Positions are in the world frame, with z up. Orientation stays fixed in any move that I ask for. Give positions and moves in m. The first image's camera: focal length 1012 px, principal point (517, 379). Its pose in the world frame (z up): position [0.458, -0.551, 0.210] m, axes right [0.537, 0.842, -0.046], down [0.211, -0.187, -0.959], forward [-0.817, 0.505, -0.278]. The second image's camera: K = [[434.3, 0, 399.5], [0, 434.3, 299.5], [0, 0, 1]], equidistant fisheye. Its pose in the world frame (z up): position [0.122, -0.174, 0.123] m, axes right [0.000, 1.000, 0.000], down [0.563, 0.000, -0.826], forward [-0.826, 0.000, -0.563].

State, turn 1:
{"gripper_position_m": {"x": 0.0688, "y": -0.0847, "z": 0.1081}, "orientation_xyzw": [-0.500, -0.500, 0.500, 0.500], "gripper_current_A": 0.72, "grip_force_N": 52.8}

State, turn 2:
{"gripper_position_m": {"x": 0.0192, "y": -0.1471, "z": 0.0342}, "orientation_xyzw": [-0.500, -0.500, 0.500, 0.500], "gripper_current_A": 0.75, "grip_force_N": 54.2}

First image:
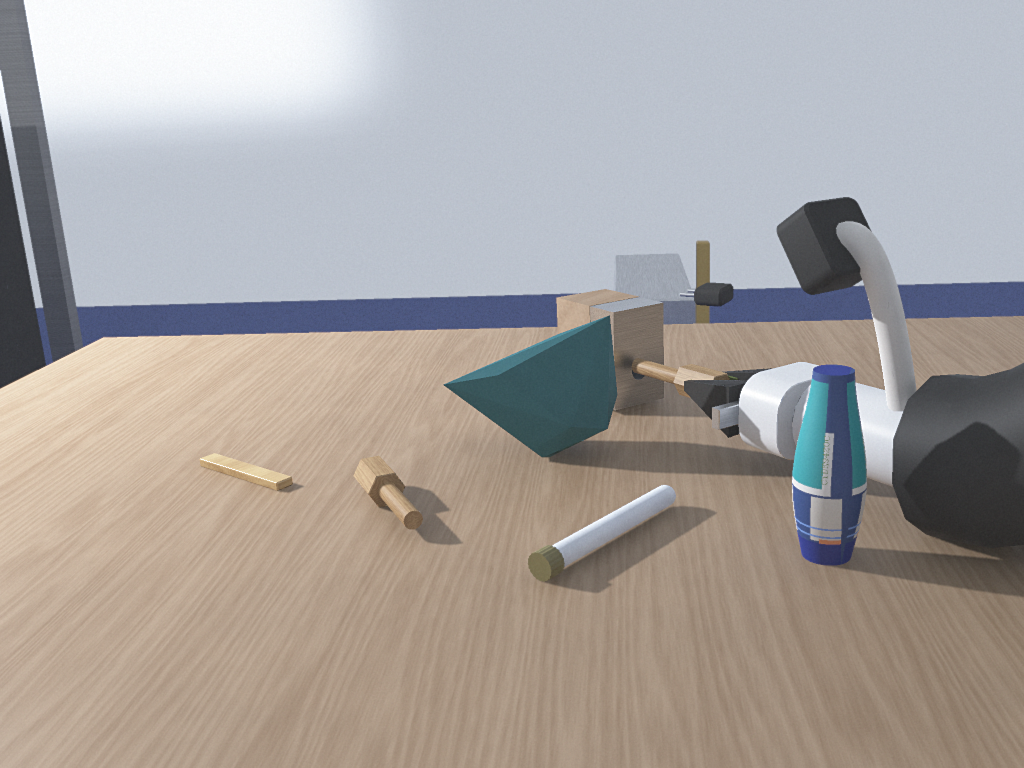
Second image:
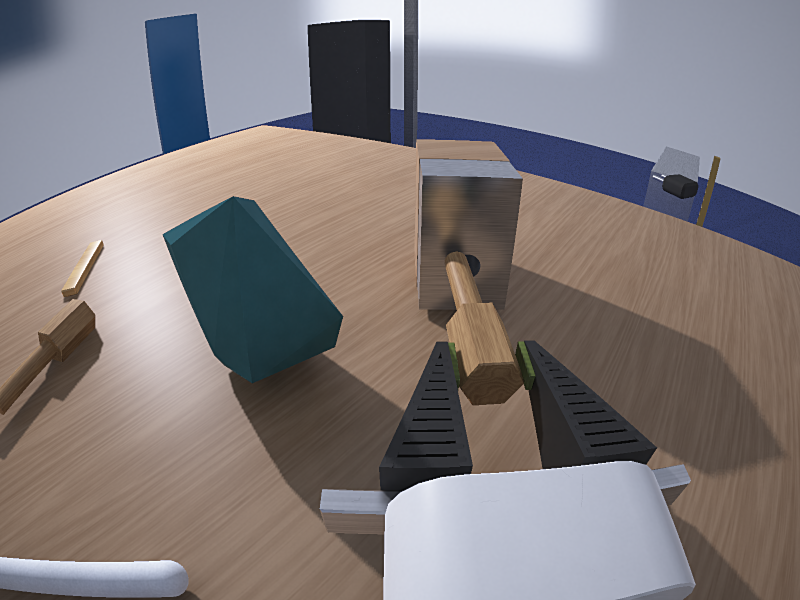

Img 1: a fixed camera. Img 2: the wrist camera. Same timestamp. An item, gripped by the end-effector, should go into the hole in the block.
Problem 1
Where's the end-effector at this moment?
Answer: {"x": 0.0192, "y": -0.1471, "z": 0.0342}

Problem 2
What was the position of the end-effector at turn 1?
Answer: {"x": 0.0688, "y": -0.0847, "z": 0.1081}

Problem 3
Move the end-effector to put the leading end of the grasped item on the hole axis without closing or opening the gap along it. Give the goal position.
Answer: {"x": 0.0192, "y": -0.1413, "z": 0.0288}
